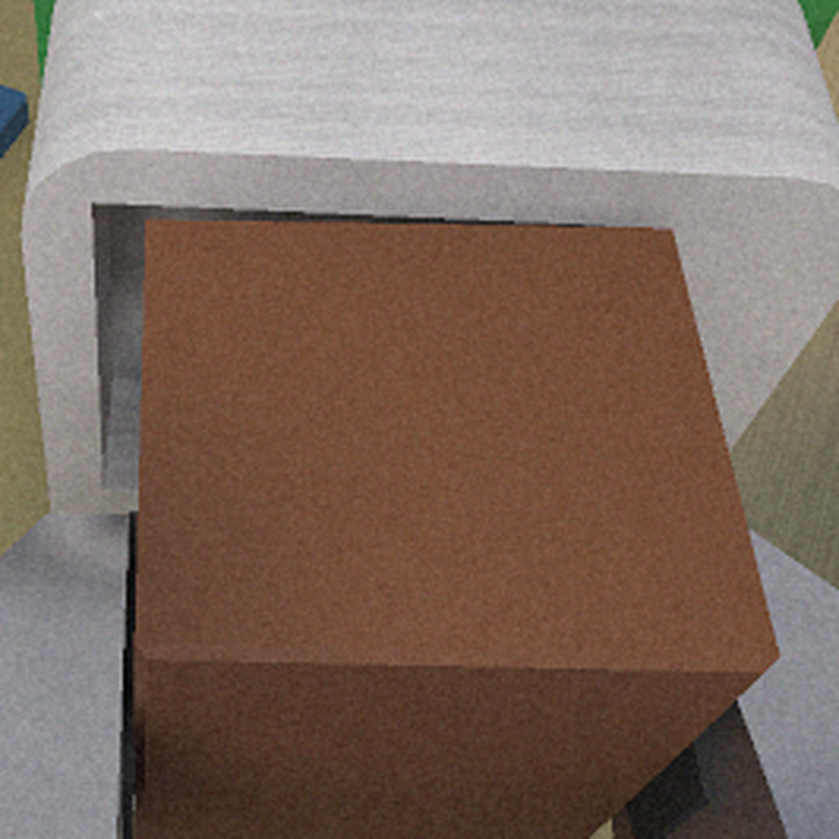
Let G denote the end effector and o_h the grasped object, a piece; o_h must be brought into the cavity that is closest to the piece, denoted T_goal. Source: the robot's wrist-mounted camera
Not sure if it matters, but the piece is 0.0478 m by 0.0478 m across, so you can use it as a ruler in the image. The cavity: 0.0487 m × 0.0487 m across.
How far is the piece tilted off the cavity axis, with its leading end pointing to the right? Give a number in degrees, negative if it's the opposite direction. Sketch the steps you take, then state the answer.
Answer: Leading end at [365, 380]
30 mm back along its center line: [385, 627]
If it were straight, that would be at [373, 625]
The difference has a component of 11.6 px to the right
At about 10.55 px/mm, that's 11.6 / 10.55 = 1.1 mm
Its tail end leans asin(1.1 / 30) = 2° that way, so its leading end points to the left
Final answer: -2
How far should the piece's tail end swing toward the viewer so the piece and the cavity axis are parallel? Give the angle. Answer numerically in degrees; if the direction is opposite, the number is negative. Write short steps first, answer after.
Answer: If it were straight, the piece would be seen about 51° from end-on
It's seen about 52° from end-on
Its tail end leans 52 - 51 = 1° away from the viewer, so its leading end points toward the viewer
Final answer: 1
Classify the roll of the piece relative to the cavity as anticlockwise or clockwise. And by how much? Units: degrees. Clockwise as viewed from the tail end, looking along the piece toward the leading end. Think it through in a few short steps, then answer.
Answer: Across its leading end, its midline runs from [153, 376] to [578, 384]
Matched to the cavity, that would run from [153, 376] to [578, 384]
So it's rolled about 0°
Final answer: 0°
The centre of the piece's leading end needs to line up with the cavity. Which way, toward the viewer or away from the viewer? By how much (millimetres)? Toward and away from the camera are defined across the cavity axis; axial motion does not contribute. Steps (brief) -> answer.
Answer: Leading end at [365, 380], cavity at [314, 378]
Gap along the axis ≈ 2.9 mm
Pushed straight in, it lands at [364, 360]
Its miss has a component of 15.3 px toward the viewer
Scale that way ≈ 5.84 px/mm
Offset = 15.3 / 5.84 = 2.6 mm
Final answer: away, 2.6 mm
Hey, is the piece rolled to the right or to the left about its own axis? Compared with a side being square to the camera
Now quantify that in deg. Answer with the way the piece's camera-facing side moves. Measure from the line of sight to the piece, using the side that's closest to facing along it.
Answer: right, 12°
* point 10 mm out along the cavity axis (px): [315, 450]
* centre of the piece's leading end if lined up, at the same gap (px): [314, 398]
